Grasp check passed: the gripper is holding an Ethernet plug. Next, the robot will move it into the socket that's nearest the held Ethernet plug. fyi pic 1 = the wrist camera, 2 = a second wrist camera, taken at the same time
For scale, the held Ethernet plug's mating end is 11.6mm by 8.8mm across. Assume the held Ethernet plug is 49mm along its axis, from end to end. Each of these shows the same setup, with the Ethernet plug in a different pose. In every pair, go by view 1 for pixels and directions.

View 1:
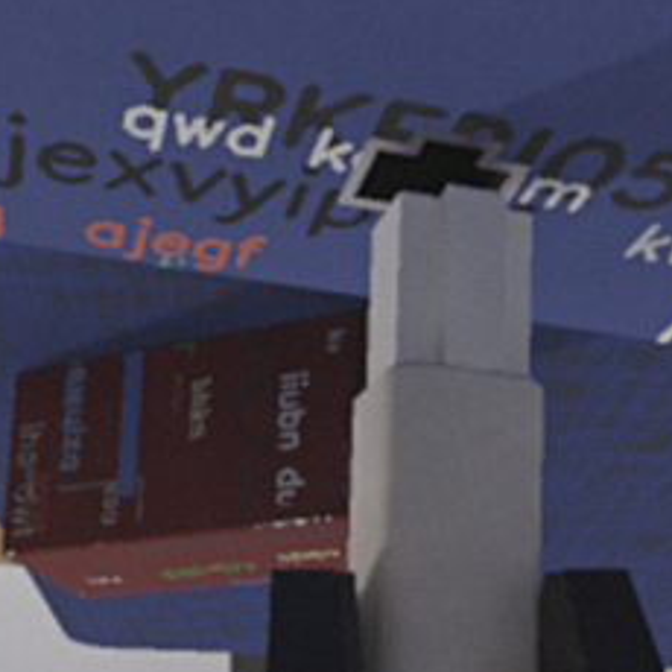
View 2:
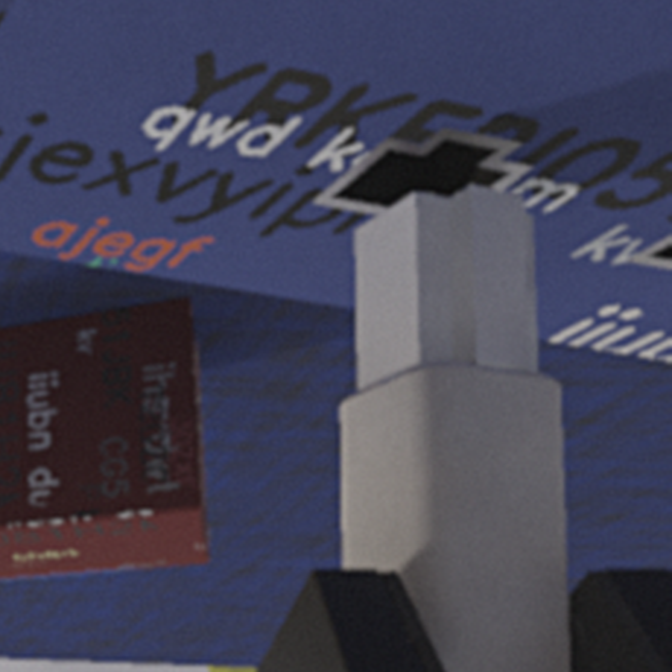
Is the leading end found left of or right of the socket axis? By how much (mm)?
right, 1.7 mm

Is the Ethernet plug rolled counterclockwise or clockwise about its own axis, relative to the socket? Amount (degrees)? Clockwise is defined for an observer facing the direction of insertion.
clockwise, 1.0°
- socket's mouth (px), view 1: (430, 184)

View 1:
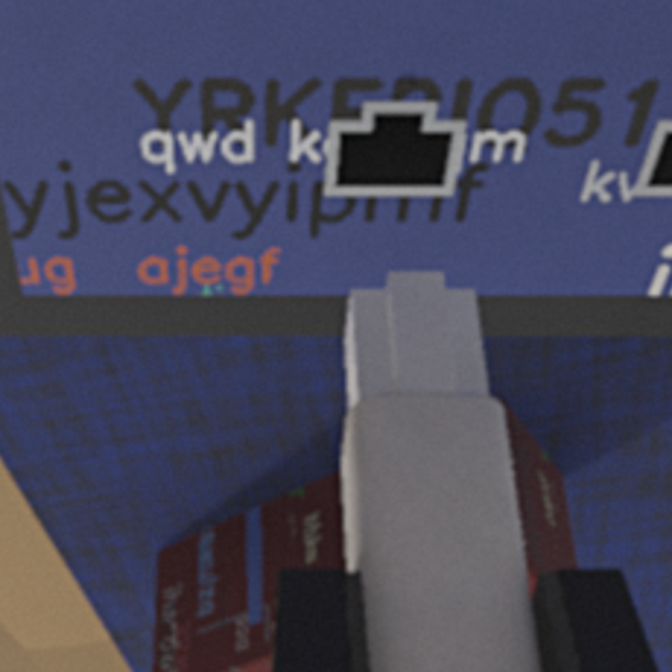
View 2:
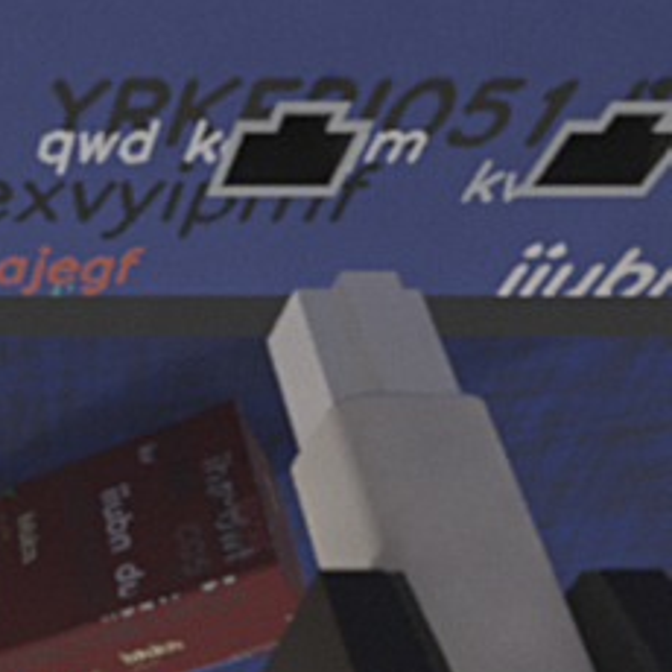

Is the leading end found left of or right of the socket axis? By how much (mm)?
0.0 mm

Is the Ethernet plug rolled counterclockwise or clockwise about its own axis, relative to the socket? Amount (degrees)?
0.0°
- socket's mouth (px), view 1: (393, 159)

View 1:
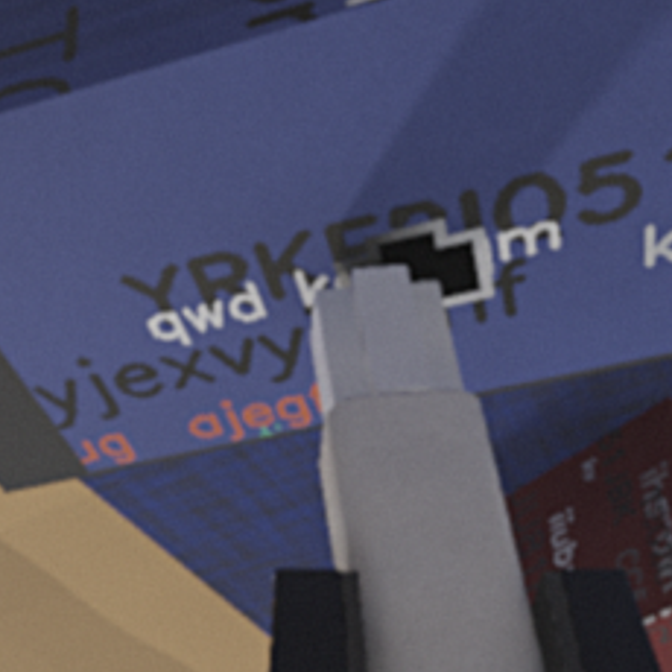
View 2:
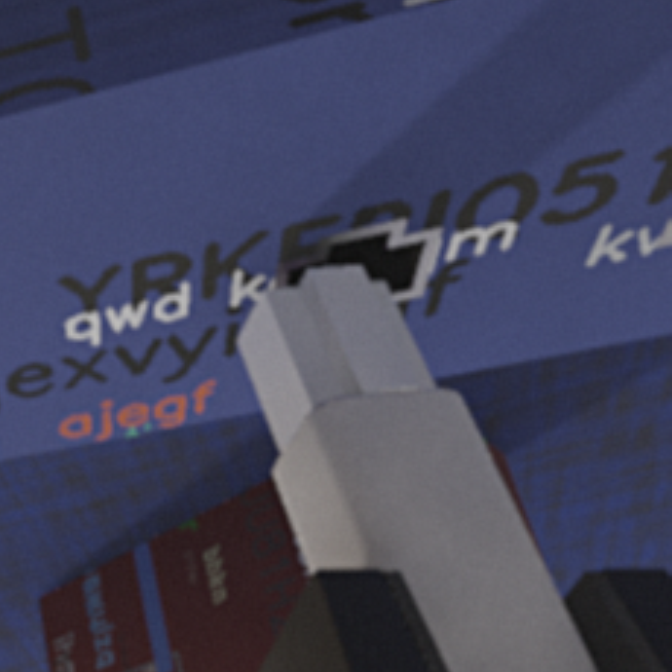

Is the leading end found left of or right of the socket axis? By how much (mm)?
left, 4.3 mm

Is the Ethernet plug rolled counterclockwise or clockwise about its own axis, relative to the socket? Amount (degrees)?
clockwise, 17.3°
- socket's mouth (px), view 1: (415, 279)

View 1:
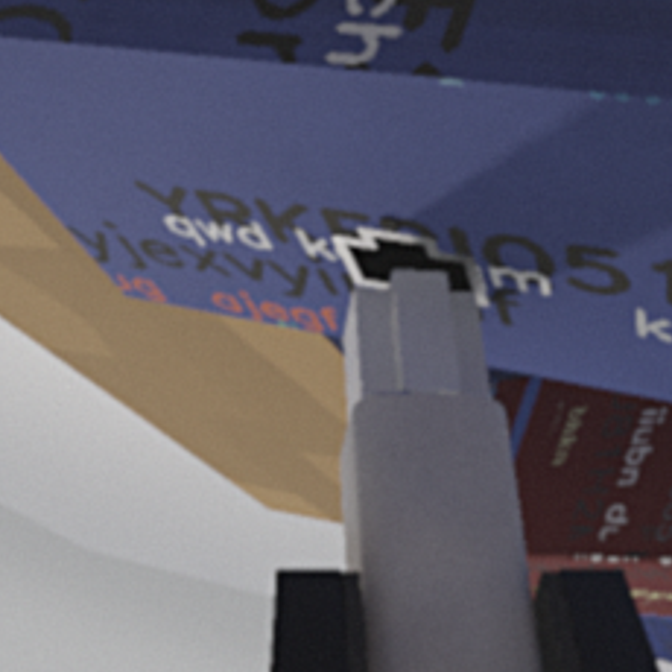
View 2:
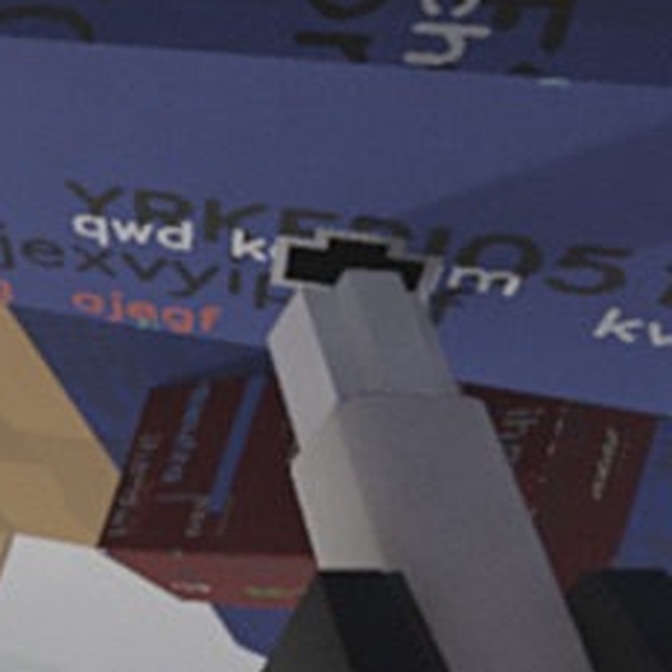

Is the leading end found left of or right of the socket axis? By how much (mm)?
right, 1.1 mm

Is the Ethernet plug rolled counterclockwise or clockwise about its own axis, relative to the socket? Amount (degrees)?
clockwise, 21.2°
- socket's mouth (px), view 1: (411, 271)

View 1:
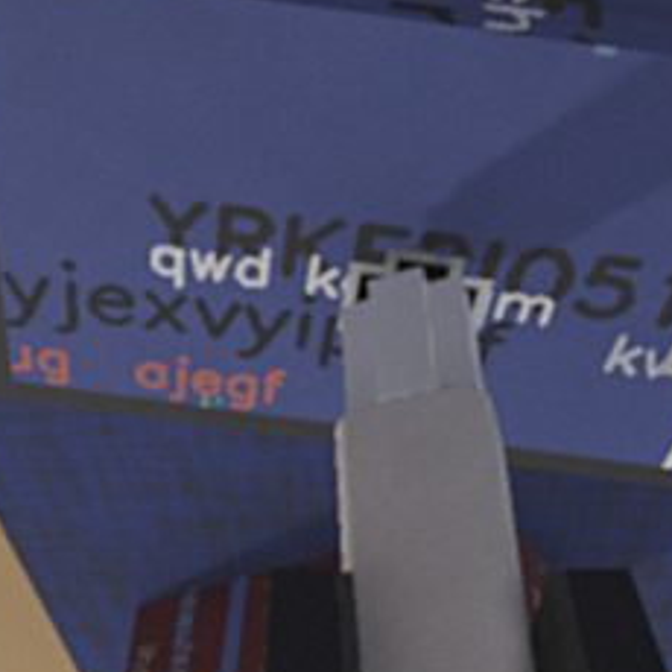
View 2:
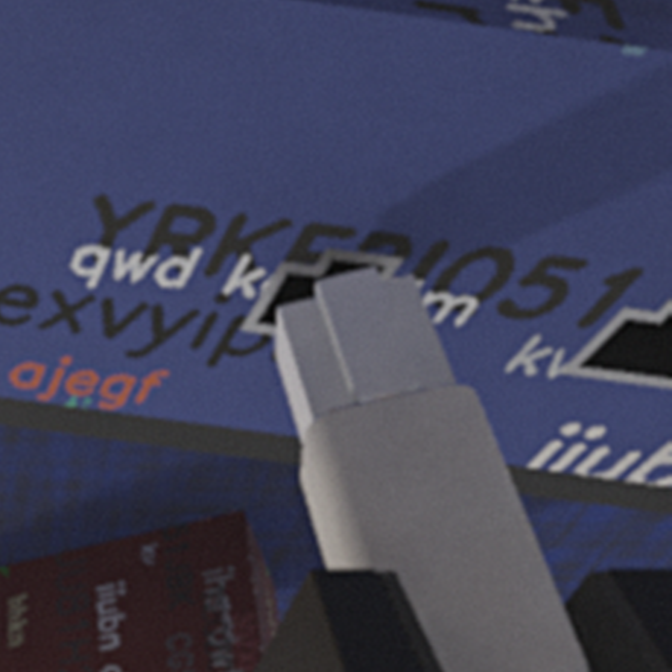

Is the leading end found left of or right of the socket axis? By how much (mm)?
left, 0.5 mm

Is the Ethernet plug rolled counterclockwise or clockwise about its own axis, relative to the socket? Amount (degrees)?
counterclockwise, 24.5°
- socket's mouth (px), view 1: (413, 306)

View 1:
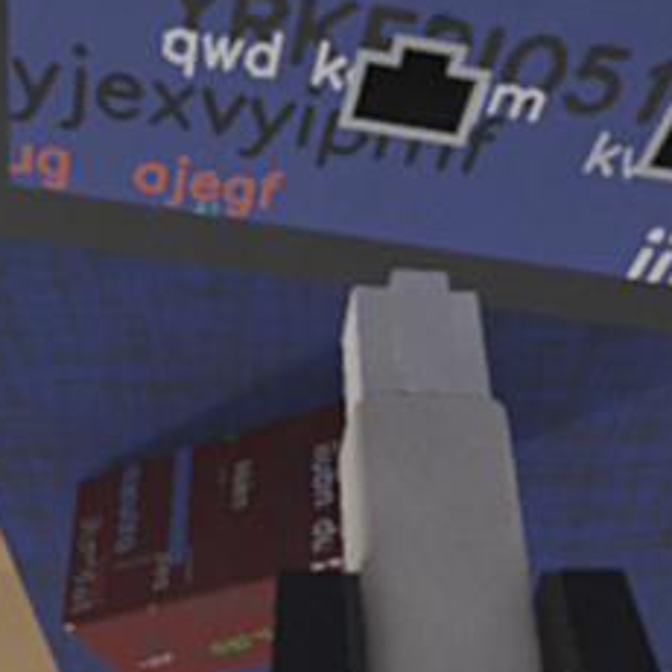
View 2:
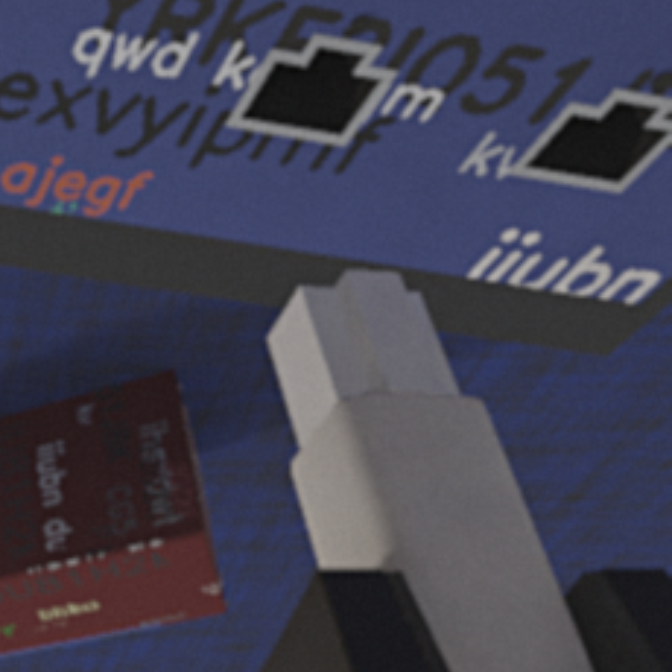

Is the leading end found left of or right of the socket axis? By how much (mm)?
left, 1.6 mm

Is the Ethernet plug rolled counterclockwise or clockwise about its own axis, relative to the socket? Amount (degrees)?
counterclockwise, 5.2°
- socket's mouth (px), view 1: (413, 99)
